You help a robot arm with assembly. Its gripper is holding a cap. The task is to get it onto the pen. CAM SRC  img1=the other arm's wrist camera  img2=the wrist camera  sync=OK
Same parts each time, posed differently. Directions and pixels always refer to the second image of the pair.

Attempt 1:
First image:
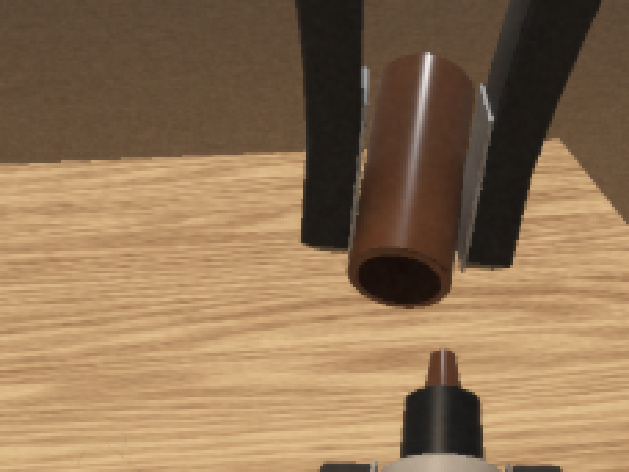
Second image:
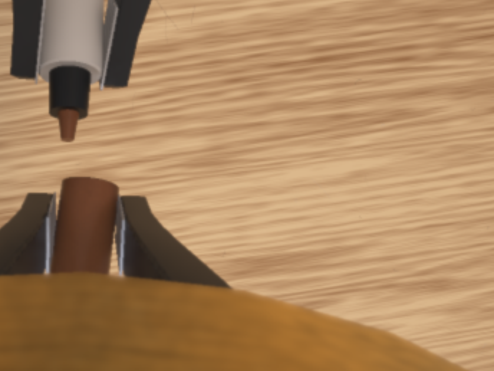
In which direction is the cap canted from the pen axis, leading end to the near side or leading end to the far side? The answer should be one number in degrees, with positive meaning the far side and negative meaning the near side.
0
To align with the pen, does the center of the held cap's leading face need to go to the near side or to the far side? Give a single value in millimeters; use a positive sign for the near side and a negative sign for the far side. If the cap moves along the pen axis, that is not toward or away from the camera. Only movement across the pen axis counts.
+0.4
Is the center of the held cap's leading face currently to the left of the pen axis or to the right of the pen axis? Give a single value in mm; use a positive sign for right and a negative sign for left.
+7.4
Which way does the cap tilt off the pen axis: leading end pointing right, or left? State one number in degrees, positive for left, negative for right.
-5

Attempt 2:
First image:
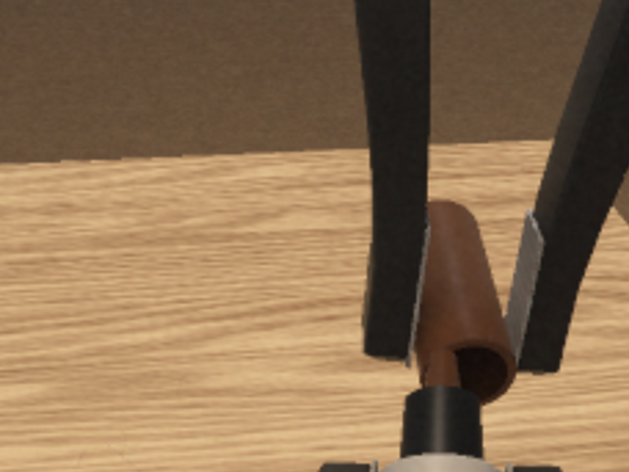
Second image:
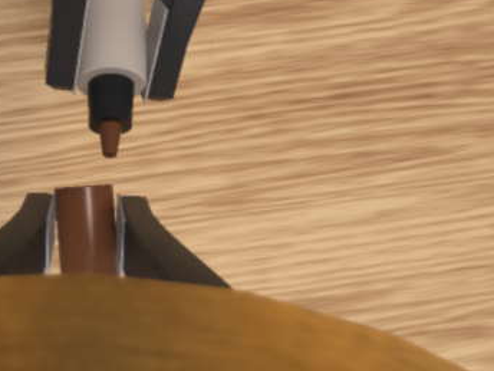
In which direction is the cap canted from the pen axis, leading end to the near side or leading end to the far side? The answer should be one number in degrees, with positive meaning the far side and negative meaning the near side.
-19
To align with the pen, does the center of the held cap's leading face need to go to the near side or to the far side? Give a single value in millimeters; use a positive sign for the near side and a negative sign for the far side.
+13.8
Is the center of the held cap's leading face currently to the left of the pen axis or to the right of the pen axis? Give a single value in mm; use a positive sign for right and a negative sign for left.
-7.2
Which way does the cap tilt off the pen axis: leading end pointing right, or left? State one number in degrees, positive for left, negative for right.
+6

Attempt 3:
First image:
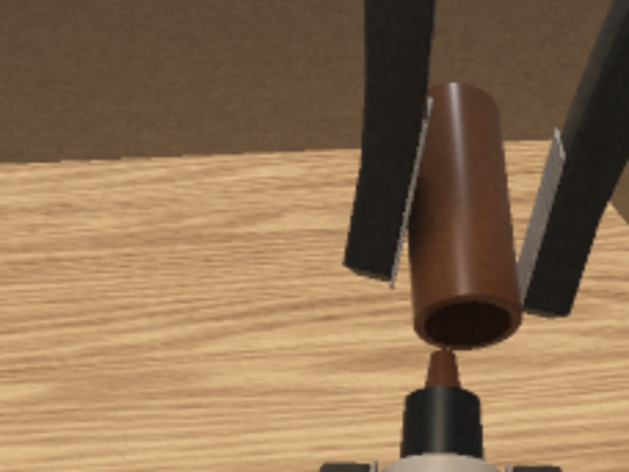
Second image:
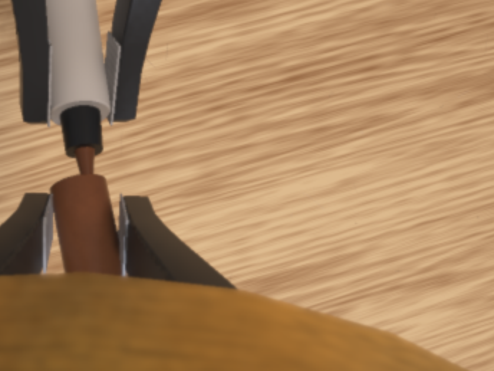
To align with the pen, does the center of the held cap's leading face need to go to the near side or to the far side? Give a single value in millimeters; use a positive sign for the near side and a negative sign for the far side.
-4.1
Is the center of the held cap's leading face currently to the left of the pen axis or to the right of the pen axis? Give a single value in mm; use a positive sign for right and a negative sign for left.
-3.1
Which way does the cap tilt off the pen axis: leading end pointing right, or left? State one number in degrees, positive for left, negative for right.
+5

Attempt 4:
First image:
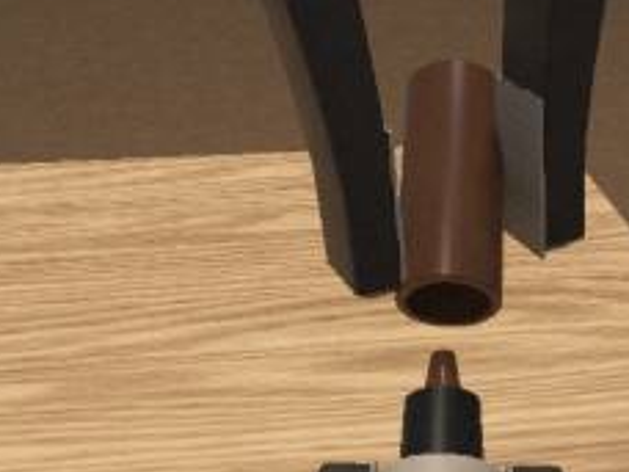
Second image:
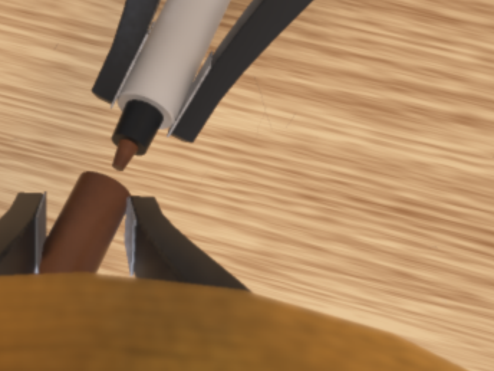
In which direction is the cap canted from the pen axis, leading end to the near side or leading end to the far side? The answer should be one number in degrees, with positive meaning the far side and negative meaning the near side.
+4
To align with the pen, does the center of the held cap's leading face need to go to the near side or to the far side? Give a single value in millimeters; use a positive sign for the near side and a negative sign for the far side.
-2.4
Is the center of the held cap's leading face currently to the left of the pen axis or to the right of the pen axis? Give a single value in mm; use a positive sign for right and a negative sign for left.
-0.6
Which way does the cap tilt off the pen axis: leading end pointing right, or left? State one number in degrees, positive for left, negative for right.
-1
